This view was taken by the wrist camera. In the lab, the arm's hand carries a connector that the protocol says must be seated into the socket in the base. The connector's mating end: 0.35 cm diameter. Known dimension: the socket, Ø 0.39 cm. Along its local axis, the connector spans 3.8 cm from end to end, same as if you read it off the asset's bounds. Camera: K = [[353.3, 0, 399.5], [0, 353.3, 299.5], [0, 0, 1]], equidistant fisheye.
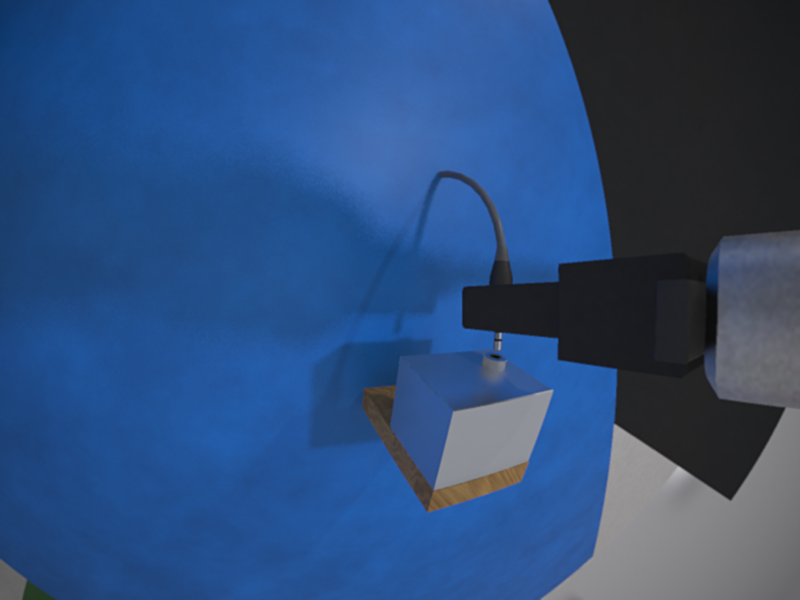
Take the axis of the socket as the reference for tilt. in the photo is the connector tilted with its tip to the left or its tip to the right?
right
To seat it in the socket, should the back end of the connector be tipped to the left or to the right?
right
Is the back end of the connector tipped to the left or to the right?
left
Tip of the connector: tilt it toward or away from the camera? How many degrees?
Away, 11°
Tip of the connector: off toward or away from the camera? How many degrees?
Toward, 11°
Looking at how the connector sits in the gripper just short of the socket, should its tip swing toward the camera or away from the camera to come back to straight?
Its tip should swing 11° away from the camera.
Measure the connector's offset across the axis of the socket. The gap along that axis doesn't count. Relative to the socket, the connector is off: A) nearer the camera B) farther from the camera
A
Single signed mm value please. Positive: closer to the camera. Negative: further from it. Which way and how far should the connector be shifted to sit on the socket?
-4.9
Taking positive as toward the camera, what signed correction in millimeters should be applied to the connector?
-4.9 mm
